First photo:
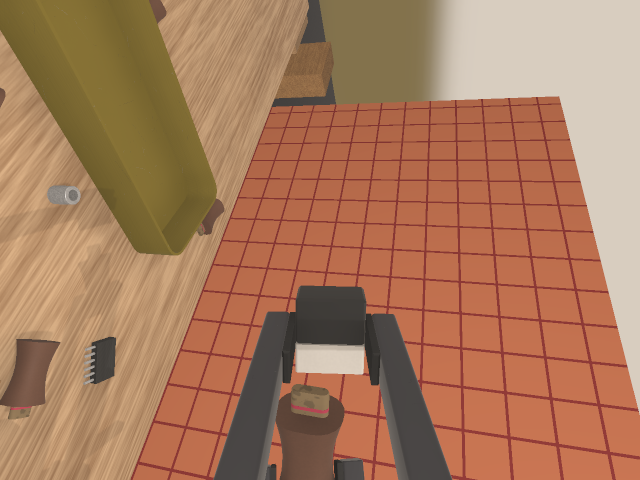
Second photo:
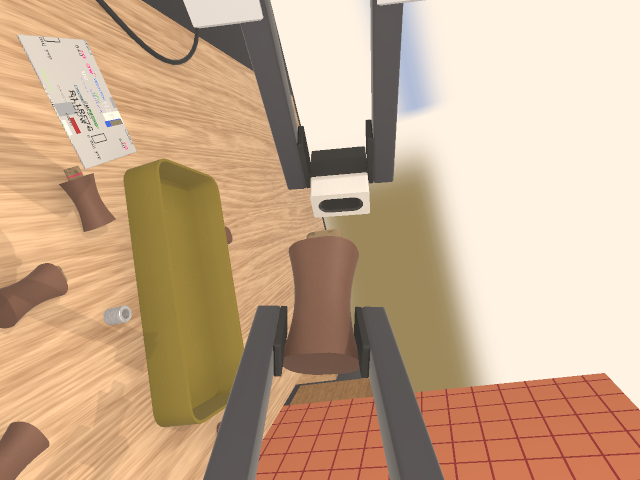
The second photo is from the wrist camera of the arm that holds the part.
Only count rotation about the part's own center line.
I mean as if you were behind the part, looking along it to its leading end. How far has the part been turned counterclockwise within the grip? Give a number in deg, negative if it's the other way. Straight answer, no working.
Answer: 18
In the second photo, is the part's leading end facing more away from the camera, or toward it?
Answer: Away
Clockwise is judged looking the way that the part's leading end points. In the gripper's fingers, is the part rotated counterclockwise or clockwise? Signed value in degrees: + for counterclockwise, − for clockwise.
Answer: 18
